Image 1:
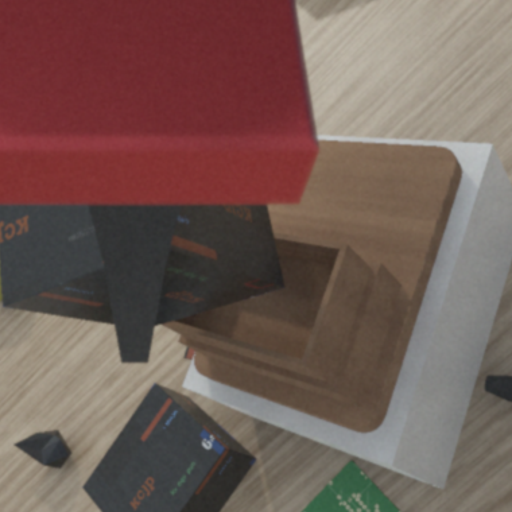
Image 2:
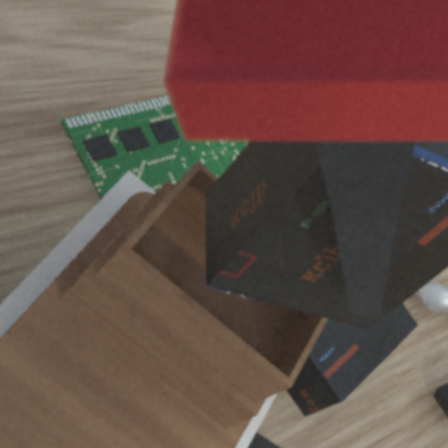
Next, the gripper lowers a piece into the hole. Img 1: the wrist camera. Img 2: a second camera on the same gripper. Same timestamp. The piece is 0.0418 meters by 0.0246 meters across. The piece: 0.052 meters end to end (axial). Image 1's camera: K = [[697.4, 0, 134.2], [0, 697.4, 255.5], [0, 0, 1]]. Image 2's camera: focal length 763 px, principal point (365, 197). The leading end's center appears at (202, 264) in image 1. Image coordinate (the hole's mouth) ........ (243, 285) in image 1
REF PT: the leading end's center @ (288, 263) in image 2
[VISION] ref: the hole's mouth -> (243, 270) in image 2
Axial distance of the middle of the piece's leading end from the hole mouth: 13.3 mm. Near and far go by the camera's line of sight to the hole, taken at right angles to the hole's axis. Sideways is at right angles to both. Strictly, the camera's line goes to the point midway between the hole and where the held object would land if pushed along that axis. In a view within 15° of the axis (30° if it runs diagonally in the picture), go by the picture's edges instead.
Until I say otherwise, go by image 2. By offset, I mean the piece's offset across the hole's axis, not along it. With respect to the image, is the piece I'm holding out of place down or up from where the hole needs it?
down

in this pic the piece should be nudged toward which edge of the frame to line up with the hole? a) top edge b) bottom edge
a

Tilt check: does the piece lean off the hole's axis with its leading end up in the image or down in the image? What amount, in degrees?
Down, 7.2°

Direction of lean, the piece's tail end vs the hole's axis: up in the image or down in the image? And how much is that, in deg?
Up, 7.2°

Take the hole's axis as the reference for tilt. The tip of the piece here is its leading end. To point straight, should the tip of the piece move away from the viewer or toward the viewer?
away

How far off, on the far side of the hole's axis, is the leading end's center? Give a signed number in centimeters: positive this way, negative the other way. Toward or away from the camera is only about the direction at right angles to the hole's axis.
0.2

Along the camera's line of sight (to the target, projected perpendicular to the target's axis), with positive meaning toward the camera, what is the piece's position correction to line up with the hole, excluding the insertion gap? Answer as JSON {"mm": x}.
{"mm": 2}

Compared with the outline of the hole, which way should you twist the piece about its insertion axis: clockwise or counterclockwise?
Twist it clockwise.
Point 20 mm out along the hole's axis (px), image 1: (204, 258)
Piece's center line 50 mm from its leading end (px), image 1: (73, 223)
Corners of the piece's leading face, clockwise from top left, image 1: (132, 244), (265, 193), (285, 287), (144, 329)
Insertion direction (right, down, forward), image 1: [0.59, 0.37, 0.72]
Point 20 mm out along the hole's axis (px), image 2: (287, 238)
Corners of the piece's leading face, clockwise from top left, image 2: (204, 194), (354, 244), (368, 330), (205, 287)
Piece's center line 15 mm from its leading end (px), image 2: (325, 227)
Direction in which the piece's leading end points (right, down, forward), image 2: [-0.60, 0.57, 0.56]
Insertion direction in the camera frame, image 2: [-0.59, 0.41, 0.69]
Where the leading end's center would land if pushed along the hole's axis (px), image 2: (259, 283)
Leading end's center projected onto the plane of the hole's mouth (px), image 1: (228, 281)
